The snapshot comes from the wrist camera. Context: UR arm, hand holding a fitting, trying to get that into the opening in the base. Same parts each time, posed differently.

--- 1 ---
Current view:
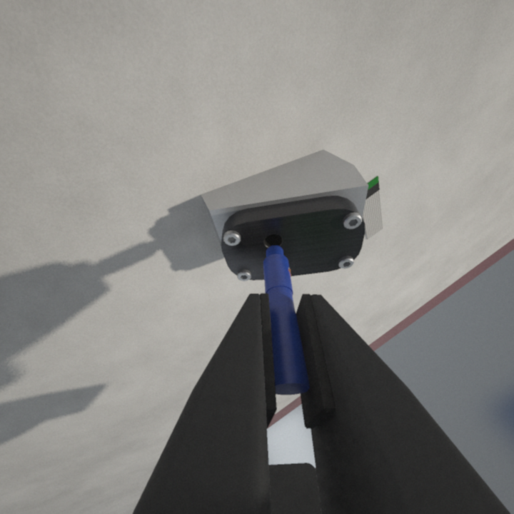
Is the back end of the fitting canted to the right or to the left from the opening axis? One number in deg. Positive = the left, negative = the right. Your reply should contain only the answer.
0

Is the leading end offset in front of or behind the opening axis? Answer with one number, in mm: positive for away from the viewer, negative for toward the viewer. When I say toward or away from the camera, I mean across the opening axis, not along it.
0

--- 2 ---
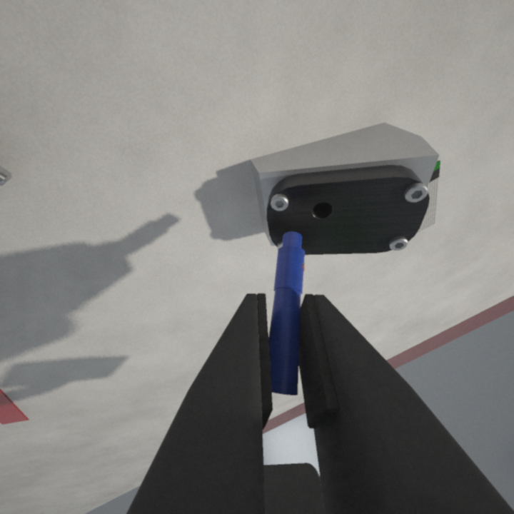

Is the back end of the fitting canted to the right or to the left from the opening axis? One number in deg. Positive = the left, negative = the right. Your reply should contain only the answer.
4

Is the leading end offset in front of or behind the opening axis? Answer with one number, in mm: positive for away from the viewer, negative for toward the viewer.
0

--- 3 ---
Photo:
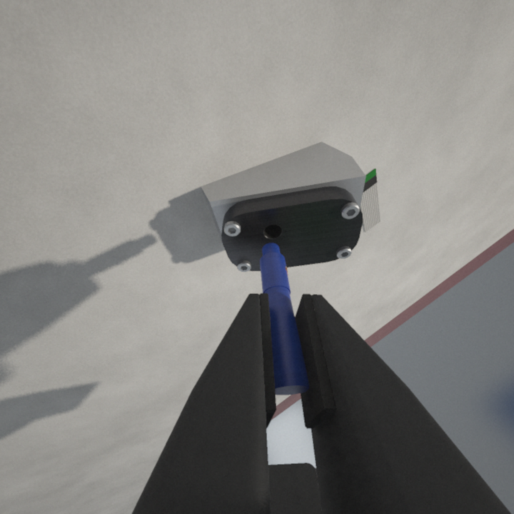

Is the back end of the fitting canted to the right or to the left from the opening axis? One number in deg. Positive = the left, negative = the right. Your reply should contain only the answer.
-1

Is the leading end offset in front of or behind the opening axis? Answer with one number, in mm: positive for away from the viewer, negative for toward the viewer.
0

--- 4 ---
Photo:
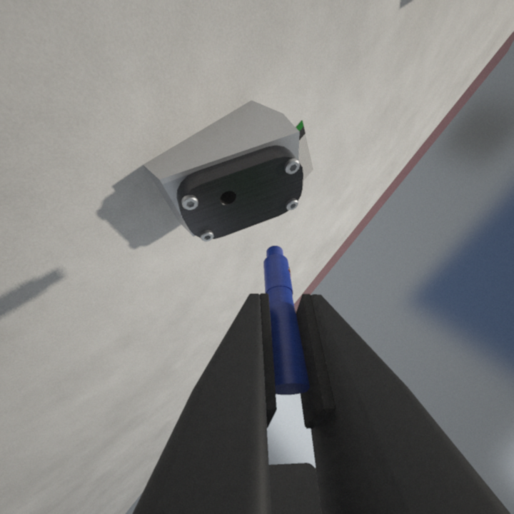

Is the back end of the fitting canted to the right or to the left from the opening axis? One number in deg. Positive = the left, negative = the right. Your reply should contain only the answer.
15

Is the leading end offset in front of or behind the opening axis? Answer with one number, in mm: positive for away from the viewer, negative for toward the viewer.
5
